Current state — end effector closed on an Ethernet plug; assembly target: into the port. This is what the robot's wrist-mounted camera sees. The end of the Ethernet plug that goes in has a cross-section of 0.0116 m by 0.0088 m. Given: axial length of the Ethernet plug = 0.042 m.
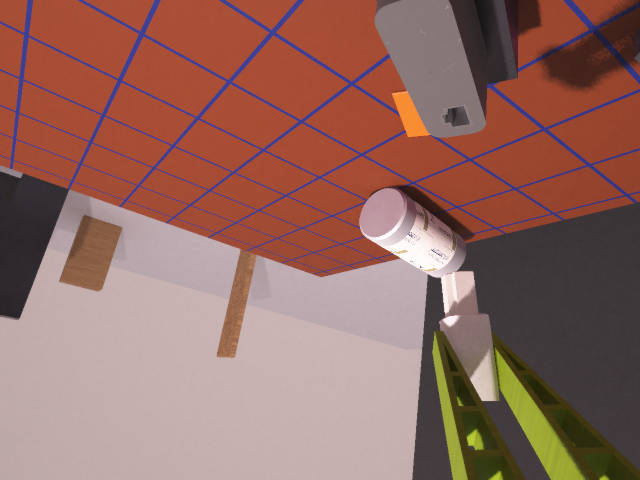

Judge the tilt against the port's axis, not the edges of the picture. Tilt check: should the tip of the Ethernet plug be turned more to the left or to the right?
right
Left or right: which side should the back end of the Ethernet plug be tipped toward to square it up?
Left
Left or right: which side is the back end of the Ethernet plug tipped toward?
Right
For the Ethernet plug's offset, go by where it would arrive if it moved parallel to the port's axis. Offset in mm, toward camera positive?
-3.1 mm
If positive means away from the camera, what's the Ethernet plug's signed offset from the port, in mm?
+3.1 mm
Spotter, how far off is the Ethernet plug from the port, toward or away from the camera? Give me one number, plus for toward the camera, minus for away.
-3.1 mm
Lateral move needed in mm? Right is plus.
-3.3 mm
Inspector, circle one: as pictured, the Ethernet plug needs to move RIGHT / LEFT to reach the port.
Left
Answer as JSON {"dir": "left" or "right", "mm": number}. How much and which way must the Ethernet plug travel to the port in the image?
{"dir": "left", "mm": 3.3}
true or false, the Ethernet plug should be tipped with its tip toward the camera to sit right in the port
false
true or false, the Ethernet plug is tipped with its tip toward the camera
true
